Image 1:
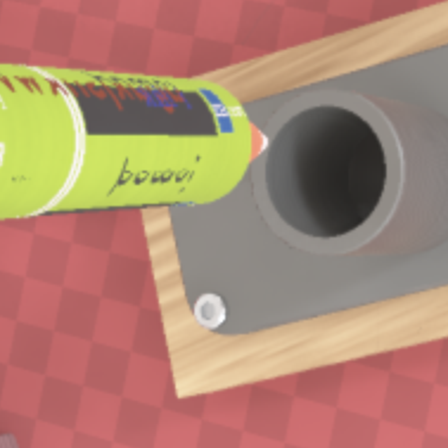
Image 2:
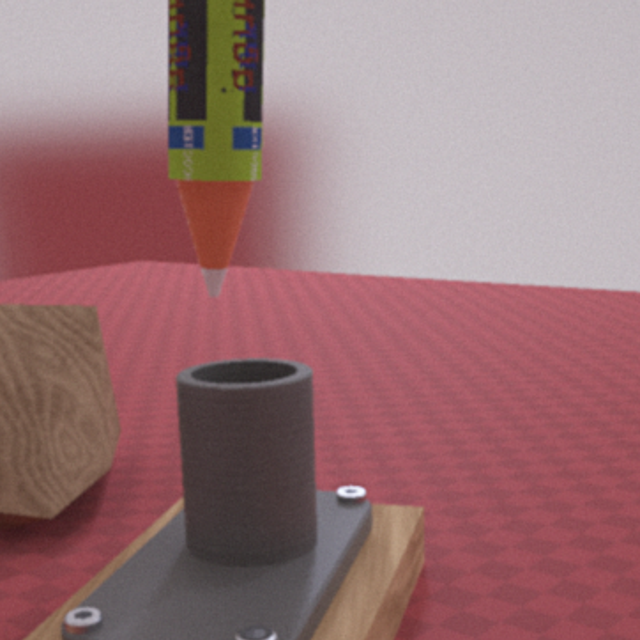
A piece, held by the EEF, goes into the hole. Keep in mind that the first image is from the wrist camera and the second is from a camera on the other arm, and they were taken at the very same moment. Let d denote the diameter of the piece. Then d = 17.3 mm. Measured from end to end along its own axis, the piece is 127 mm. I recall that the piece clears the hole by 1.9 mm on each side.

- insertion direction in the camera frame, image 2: [0.05, 0.96, 0.26]
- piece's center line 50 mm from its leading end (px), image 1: [87, 141]
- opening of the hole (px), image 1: [324, 171]
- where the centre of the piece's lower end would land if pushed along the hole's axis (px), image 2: [218, 373]
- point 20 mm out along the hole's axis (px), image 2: [239, 269]
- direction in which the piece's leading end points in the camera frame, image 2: [-0.02, 0.96, 0.27]
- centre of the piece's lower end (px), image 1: [262, 142]

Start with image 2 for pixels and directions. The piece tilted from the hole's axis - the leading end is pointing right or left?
left

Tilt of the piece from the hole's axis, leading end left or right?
left

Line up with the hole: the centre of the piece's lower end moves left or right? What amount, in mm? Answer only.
right, 5.2 mm

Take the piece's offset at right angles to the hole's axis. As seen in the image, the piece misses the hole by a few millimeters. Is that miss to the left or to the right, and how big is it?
To the left, 5.2 mm
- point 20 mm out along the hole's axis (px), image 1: [268, 166]
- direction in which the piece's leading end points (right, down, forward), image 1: [0.30, 0.00, 0.95]
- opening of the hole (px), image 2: [244, 371]
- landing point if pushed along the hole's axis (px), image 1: [305, 147]
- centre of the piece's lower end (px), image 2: [213, 296]
